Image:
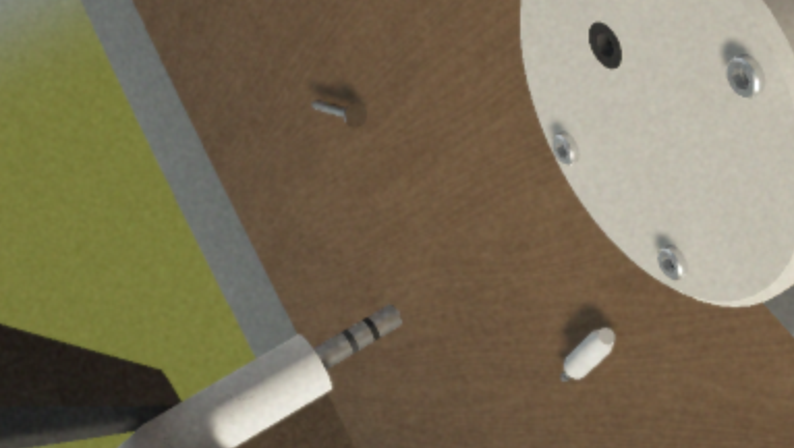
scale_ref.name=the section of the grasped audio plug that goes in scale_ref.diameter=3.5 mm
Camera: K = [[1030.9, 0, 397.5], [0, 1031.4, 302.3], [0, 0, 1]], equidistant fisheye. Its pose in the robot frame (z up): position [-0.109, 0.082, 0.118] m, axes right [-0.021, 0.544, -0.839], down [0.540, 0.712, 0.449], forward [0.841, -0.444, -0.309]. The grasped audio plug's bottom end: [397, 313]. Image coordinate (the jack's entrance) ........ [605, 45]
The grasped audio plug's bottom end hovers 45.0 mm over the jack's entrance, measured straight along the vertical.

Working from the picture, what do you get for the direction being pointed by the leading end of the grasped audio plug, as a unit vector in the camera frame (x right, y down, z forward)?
[0.83, -0.48, 0.29]
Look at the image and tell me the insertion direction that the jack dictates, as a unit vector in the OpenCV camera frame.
[0.84, -0.45, 0.31]
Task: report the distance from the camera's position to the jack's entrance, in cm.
15.8 cm
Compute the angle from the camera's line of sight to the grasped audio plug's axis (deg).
74
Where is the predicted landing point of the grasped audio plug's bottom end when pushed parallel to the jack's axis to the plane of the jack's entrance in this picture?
[634, 185]
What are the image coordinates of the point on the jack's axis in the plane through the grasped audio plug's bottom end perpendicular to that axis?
[347, 163]
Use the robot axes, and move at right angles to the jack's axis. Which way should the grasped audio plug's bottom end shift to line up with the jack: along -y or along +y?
-y
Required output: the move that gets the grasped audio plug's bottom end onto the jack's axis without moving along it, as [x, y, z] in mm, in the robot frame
[-19.9, -12.8, 0.0]
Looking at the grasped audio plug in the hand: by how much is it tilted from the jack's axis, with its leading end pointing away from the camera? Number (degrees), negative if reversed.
-1
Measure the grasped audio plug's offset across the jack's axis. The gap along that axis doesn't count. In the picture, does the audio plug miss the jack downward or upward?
It misses downward in the picture.
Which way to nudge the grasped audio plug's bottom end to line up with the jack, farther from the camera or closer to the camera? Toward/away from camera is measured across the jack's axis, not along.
closer
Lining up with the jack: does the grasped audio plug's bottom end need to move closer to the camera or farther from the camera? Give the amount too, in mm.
10.2 mm closer
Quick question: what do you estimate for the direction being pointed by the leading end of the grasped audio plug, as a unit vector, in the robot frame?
[-0.04, -0.02, -1.00]
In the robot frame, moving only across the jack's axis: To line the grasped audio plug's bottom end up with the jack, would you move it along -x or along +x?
-x
